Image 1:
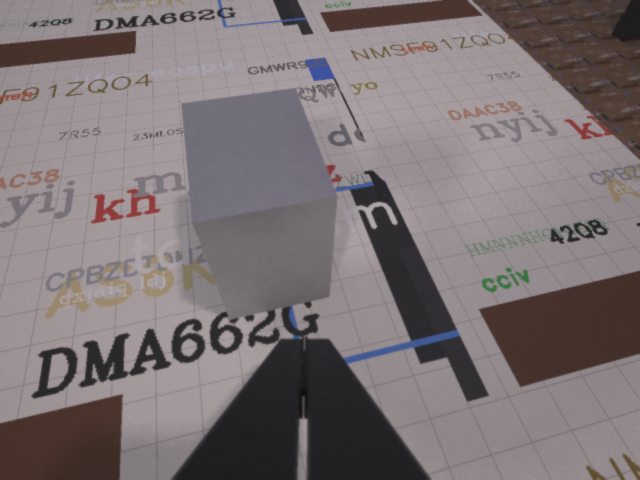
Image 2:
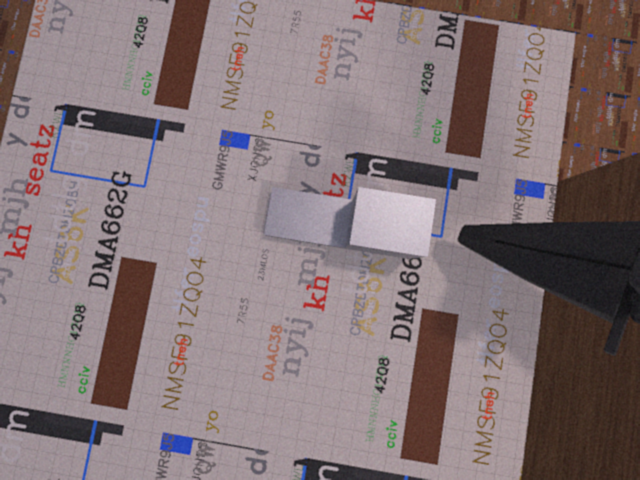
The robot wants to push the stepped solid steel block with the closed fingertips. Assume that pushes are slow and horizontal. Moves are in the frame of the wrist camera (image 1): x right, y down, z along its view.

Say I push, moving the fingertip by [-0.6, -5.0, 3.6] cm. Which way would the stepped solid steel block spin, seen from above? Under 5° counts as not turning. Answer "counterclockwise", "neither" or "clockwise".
counterclockwise

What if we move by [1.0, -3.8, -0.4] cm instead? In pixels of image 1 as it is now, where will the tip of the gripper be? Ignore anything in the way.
[336, 233]

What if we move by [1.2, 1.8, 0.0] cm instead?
[340, 402]

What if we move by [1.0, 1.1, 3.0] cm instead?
[331, 356]

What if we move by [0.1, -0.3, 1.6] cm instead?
[308, 328]

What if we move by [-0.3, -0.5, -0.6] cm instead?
[293, 337]

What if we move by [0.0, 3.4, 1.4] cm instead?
[306, 429]
